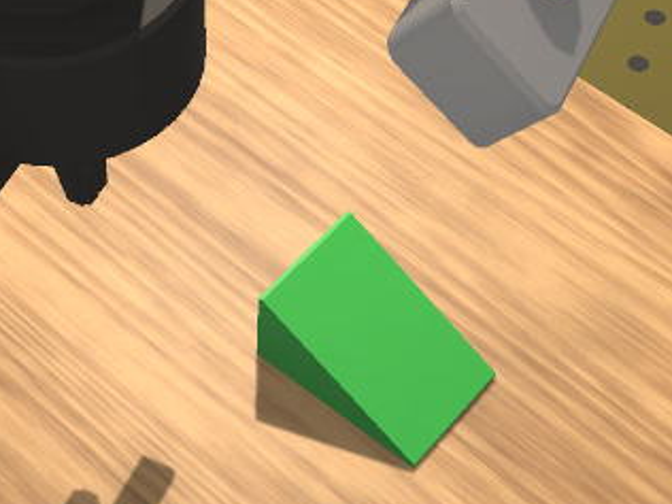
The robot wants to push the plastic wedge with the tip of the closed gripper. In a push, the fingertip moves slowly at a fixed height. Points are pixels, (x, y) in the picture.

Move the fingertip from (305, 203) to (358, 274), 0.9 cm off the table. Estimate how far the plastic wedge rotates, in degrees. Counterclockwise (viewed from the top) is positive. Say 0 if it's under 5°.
-13
